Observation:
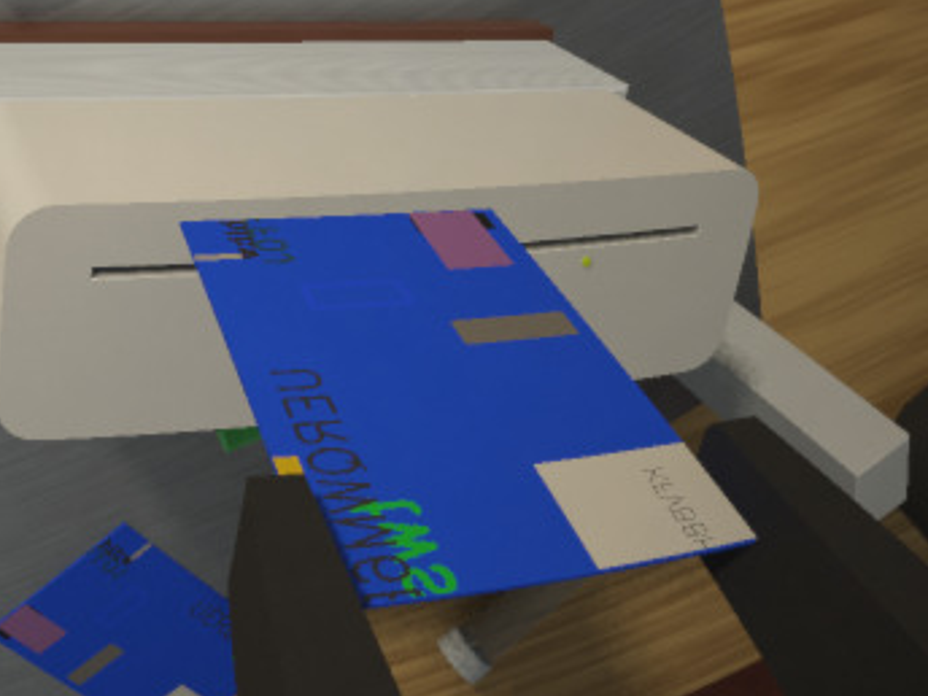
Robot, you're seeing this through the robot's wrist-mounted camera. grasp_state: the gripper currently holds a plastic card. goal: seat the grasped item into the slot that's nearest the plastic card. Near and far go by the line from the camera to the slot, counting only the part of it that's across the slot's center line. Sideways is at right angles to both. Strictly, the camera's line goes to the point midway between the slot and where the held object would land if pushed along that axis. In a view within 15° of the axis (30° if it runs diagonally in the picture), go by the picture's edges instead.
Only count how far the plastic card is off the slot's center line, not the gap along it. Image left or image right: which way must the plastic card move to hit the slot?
Image left
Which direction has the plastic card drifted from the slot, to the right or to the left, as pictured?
It has drifted to the right.
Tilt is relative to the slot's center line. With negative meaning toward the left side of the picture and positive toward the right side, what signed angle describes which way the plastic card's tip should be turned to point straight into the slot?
-6°
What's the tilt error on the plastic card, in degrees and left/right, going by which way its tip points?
6° right
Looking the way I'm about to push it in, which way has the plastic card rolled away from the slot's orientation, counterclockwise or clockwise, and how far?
Counterclockwise, 2°.
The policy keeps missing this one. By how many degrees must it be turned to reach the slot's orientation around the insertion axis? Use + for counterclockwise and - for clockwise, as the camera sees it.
-2°
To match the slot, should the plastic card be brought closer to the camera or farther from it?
Farther
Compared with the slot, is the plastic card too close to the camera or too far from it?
Too close
